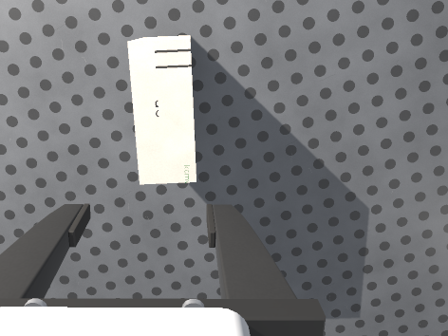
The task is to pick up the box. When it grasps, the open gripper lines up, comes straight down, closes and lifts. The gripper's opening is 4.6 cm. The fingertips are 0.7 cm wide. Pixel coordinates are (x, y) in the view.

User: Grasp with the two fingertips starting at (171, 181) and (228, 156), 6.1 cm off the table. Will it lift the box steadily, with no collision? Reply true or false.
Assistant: false
